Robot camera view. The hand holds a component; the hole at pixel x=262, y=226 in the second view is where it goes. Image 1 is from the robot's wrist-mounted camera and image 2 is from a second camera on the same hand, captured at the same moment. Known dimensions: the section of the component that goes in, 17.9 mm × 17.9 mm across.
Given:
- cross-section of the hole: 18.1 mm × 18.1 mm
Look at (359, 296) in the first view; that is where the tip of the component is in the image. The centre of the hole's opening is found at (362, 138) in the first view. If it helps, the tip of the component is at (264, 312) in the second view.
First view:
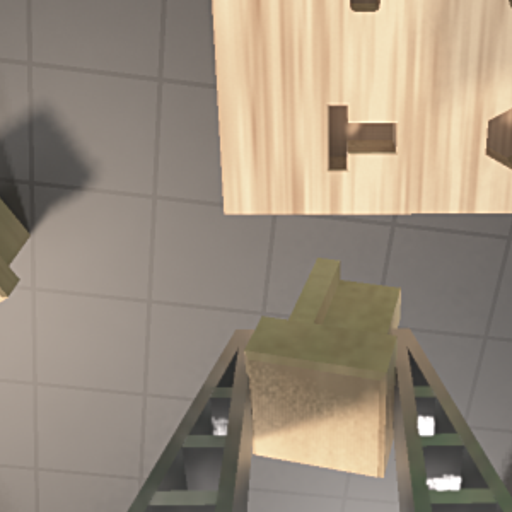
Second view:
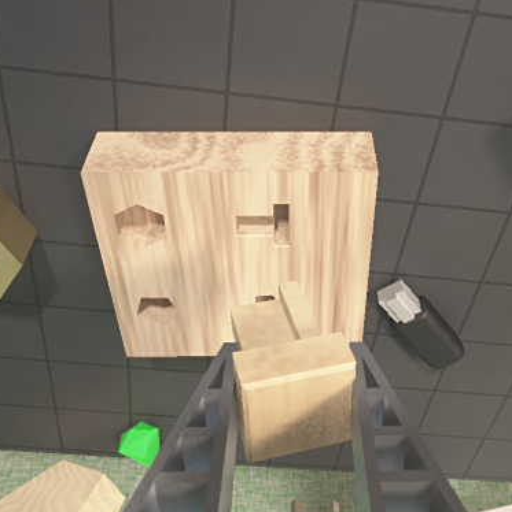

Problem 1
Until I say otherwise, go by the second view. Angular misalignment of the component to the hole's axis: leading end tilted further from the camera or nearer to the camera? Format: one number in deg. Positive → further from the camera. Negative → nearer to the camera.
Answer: 8

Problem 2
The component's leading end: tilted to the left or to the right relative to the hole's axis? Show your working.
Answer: Leading end at (264, 312)
30 mm back along its center line: (292, 393)
If it were straight, that would be at (260, 406)
The difference has a component of 32.0 px to the right
At about 4.37 px/mm, that's 32.0 / 4.37 = 7.3 mm
Its tail end leans asin(7.3 / 30) = 14° that way, so its leading end points to the left
Answer: Left

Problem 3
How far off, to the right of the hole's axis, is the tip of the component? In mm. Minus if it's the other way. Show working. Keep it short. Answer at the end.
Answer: Leading end at (264, 312), hole at (262, 226)
Gap along the axis ≈ 56.0 mm
Pushed straight in, it lands at (269, 188)
Its miss has a component of 5.4 px to the right
Scale that way ≈ 3.01 px/mm
Offset = 5.4 / 3.01 = 1.8 mm
Answer: 1.8

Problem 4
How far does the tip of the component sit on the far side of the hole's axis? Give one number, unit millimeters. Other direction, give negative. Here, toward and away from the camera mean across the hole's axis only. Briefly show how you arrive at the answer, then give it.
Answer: The second view: leading end at (264, 312), hole at (262, 226)
The first view: leading end at (359, 296), hole at (362, 138)
Let g be the gap along the axis, d the offset away from the second view's camera, and s the offset to the right in the second view
s ≈ 1.8 mm
In the second view it looks 22.7 mm out along the axis: 0.63 g + 0.78 d = 22.7
In the first view it looks 33.1 mm out along the axis: 0.33 g - 0.92 d - 0.2 s = 33.1
Solving: g = 56.1 mm, d = -16.2 mm
Answer: -16.2
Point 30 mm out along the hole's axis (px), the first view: (368, 180)
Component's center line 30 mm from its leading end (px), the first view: (324, 391)
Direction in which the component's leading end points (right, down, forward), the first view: [0.24, -0.50, 0.83]
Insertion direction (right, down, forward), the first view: [-0.01, -0.41, 0.91]
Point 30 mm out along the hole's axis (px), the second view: (258, 287)
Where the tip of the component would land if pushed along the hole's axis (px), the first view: (351, 193)

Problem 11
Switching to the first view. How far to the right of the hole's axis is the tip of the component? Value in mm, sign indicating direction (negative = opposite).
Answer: -4.7
